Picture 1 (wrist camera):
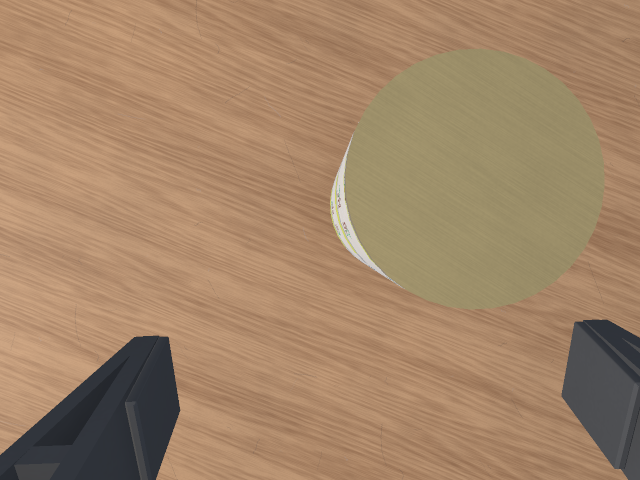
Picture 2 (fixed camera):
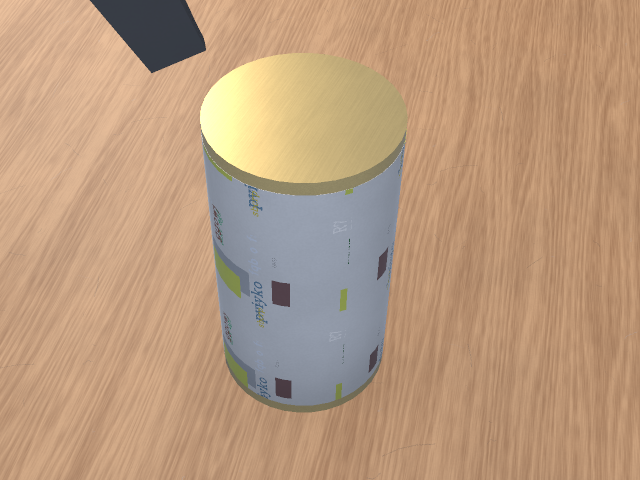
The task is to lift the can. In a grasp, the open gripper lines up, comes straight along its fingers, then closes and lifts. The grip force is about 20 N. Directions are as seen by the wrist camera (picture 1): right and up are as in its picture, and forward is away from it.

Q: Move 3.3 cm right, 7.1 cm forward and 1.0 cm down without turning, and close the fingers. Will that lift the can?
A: No
